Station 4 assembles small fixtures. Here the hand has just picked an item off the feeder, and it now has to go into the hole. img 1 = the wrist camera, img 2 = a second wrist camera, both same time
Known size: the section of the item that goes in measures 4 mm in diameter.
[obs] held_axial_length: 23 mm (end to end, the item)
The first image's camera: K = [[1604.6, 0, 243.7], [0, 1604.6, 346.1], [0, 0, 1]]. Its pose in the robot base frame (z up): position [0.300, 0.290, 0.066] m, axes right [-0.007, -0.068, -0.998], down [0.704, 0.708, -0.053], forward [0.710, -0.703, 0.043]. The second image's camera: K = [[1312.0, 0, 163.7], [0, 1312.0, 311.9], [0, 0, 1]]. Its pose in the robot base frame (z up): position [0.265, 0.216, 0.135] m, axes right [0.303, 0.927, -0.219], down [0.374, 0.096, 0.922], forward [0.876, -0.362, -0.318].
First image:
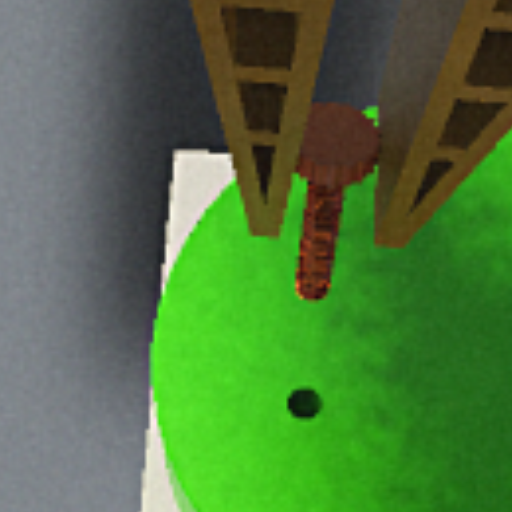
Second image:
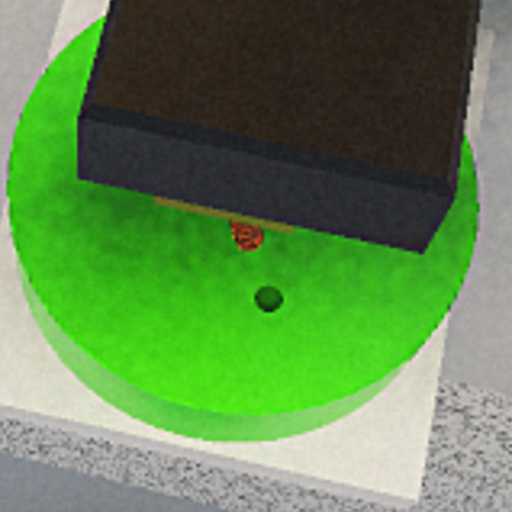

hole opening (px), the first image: (304, 403)
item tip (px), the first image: (312, 288)
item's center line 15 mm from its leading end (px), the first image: (325, 191)
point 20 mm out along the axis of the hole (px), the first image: (307, 335)
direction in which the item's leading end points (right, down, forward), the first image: [-0.06, 0.64, 0.77]
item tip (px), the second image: (250, 239)
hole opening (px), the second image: (268, 298)
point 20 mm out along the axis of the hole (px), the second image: (287, 251)
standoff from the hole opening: 20.9 mm
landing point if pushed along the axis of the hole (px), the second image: (234, 289)
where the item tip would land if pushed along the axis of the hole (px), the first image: (308, 363)
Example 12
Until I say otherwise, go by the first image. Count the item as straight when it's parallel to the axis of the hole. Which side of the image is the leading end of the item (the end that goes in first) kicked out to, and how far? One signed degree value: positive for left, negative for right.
4°
